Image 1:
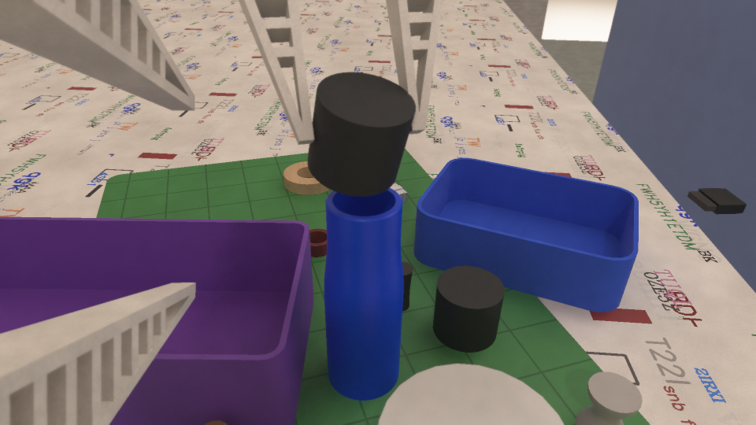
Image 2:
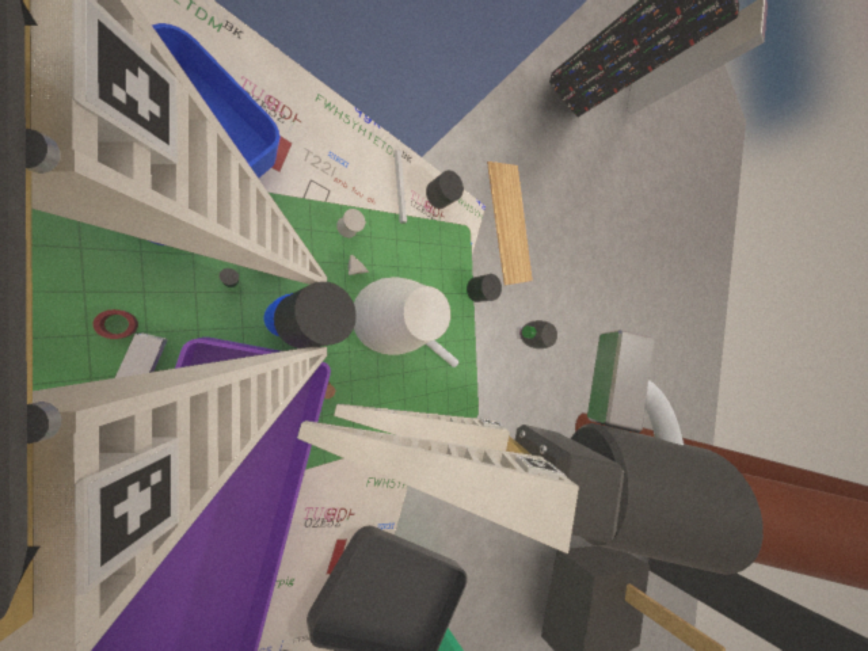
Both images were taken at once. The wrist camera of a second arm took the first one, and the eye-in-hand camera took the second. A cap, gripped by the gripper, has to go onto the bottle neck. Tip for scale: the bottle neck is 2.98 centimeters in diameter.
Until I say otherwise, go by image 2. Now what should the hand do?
Tilt the cap's tail end 13.8° left and 7.2° down in the image, pivoting on its leading end. Shift the cap 2.0 mm right and 4.0 mm up in the image. Then guide it straight on.
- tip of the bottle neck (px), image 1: [364, 199]
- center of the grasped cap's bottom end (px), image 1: [352, 166]
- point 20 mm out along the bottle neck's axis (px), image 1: [364, 152]
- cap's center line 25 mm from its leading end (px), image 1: [364, 109]
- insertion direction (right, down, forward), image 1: [-0.02, 0.85, 0.52]
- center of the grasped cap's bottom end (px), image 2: [304, 320]
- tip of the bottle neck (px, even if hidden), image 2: [303, 314]
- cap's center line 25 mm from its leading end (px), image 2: [324, 314]
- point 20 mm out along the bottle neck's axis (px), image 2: [309, 313]
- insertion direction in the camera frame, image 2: [-0.54, 0.00, 0.84]
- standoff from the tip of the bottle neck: 13.7 mm
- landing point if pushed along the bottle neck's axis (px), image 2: [300, 321]
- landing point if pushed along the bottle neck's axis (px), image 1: [352, 198]

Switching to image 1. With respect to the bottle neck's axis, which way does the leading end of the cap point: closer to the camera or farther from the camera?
farther

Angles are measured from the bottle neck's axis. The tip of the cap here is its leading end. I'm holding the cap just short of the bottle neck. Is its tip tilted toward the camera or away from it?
Away from the camera.
